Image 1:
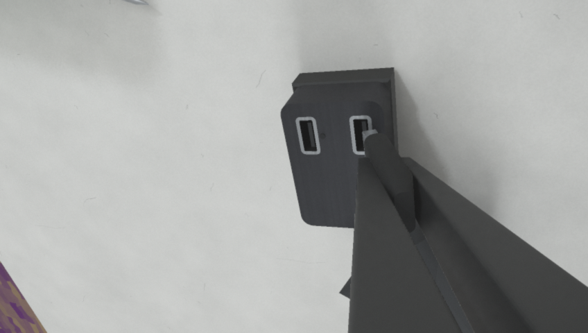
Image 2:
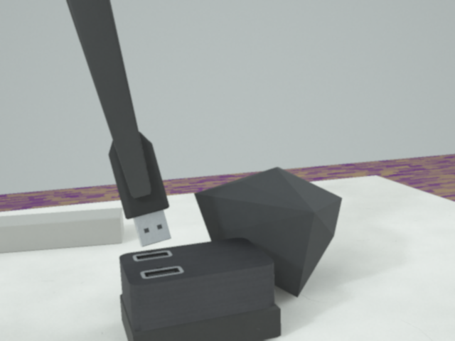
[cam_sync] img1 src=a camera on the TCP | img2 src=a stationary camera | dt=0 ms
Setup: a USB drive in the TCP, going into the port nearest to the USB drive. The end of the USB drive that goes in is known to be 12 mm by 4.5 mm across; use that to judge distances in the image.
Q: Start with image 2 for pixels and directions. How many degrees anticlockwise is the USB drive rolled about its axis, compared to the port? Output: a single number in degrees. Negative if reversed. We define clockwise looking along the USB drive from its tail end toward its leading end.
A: 1
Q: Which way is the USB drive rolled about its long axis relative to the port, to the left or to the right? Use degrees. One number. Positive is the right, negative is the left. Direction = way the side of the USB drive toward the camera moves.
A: 1
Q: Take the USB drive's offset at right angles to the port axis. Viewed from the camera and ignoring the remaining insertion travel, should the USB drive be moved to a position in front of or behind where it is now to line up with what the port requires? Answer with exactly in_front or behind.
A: in_front
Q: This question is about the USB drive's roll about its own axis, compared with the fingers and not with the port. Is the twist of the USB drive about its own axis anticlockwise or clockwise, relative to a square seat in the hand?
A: anticlockwise
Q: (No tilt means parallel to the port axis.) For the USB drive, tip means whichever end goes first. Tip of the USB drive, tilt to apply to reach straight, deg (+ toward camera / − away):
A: -18°
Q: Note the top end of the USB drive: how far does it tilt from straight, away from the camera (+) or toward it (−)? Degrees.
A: 18°
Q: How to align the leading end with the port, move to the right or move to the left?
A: left
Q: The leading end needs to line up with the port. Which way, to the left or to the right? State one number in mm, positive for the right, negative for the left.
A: -1.8
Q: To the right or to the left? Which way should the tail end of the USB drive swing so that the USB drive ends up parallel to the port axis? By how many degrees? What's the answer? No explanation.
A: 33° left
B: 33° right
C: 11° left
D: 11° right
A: D
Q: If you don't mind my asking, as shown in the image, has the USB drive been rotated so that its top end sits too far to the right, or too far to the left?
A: Its top end sits 11° too far to the left.
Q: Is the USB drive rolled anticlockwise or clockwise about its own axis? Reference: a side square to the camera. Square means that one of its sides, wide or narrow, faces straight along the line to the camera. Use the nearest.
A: anticlockwise
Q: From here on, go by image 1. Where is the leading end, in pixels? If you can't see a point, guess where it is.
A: [370, 147]
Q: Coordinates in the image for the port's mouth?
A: [361, 135]
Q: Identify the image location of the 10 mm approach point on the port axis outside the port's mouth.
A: [356, 150]
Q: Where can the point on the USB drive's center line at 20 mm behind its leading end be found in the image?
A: [383, 171]
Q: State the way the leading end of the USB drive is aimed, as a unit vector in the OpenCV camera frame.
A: [-0.01, -0.38, 0.92]
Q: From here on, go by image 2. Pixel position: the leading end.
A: [156, 243]
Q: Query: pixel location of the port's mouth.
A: [152, 255]
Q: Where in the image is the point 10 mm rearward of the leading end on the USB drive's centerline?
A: [149, 218]
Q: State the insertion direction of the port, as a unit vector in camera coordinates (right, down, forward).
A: [0.04, 0.98, 0.18]
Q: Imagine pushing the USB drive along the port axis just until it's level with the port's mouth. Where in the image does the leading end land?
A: [156, 252]
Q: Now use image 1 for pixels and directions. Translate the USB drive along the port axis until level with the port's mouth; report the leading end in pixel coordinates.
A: [372, 141]
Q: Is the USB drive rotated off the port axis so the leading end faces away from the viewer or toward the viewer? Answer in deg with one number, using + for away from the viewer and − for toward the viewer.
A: 15
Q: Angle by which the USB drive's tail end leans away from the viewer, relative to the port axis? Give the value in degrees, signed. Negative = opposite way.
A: -15
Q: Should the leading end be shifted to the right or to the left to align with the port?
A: left
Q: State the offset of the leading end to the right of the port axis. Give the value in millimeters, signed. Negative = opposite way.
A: 4.0
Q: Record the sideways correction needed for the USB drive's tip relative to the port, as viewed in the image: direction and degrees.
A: Right, 15°
